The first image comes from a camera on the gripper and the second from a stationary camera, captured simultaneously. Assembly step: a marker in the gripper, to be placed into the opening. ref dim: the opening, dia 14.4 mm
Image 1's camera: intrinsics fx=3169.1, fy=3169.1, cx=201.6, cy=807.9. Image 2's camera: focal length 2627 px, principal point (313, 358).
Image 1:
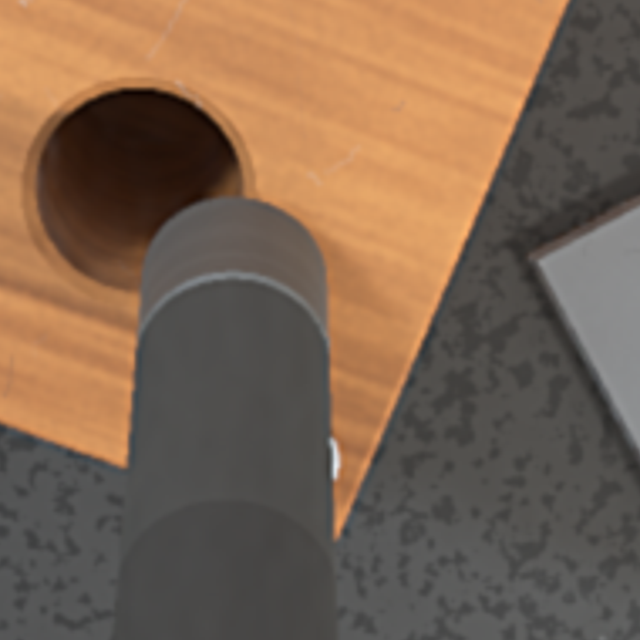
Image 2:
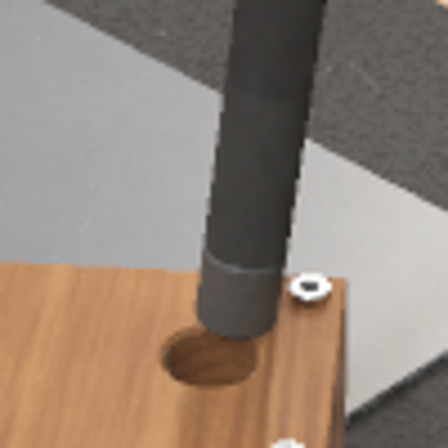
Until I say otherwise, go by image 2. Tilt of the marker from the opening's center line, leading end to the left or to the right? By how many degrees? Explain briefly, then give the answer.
Leading end at (235, 320)
50 mm back along its center line: (276, 31)
If it were straight, that would be at (230, 36)
The difference has a component of 46.1 px to the right
At about 7.03 px/mm, that's 46.1 / 7.03 = 6.6 mm
Its back end leans asin(6.6 / 50) = 8° that way, so its leading end points to the left
Answer: 8° left
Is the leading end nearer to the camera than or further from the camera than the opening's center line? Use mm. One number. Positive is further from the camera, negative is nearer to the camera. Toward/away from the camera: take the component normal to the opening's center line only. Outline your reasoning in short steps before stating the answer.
Image 2: leading end at (235, 320), opening at (211, 355)
Image 1: leading end at (234, 277), opening at (139, 194)
Let g be the gap along the axis, d the offset away from image 2's camera, and s the offset to the right in image 2
s ≈ 3.8 mm
In image 2 it looks 5.3 mm out along the axis: 0.8 g + 0.6 d = 5.3
In image 1 it looks 7.3 mm across the axis (right is positive): 1.0 d - 0.08 s = 7.3
Solving: g = 0.9 mm, d = 7.6 mm
Answer: 7.6
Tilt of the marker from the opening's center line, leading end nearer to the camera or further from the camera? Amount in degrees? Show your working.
If it were straight, the marker would be seen about 54° from end-on
It's seen about 56° from end-on
Its back end leans 56 - 54 = 2° further from the camera, so its leading end points nearer to the camera
Answer: 2° nearer
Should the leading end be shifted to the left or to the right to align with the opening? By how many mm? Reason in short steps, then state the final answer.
Leading end at (235, 320), opening at (211, 355)
Gap along the axis ≈ 0.9 mm
Pushed straight in, it lands at (235, 324)
Its miss has a component of 24.8 px to the right
Scale that way ≈ 6.56 px/mm
Offset = 24.8 / 6.56 = 3.8 mm
Answer: 3.8 mm left
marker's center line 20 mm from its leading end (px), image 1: (231, 413)
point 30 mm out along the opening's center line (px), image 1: (117, 335)
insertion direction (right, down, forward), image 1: [0.03, -0.45, 0.89]
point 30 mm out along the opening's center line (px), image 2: (207, 189)
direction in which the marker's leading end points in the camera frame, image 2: [-0.13, 0.82, 0.56]
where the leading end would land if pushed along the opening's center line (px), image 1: (234, 273)
